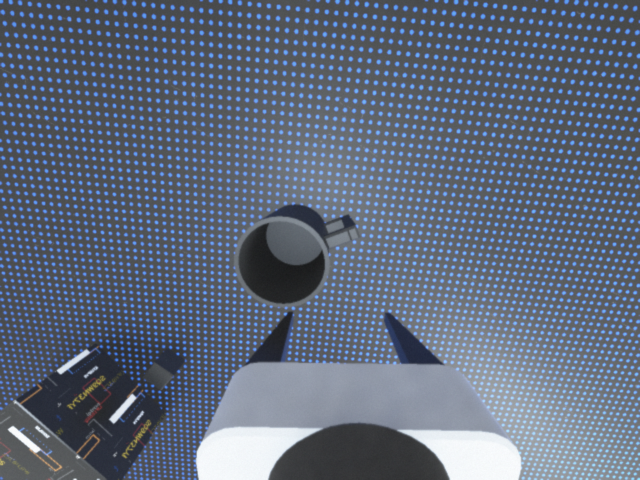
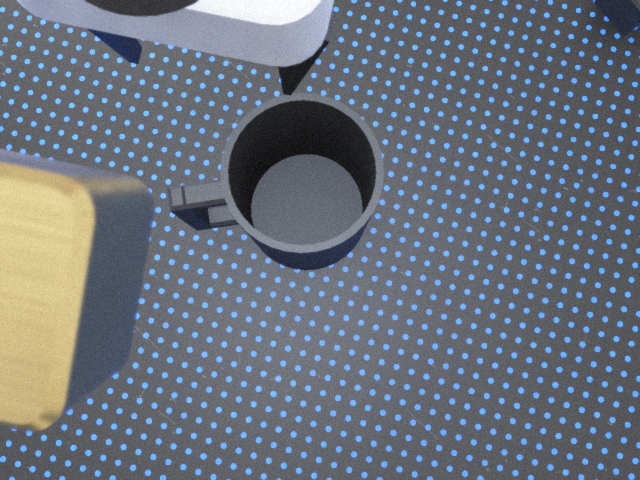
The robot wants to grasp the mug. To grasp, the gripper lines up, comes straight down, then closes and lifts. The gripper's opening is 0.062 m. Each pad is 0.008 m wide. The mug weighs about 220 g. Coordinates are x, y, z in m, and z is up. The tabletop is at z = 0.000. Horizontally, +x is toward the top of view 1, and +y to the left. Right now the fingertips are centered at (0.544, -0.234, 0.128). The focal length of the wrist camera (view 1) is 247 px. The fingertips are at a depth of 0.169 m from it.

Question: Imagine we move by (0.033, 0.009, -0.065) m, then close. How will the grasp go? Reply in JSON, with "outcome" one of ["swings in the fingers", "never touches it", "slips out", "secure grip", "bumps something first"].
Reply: {"outcome": "secure grip"}

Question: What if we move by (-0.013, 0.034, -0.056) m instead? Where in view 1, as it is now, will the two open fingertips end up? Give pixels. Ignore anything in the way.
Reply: (264, 295) and (332, 296)

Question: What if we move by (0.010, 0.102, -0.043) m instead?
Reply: (179, 277) and (252, 277)

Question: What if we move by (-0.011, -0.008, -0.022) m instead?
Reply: (307, 313) and (387, 314)
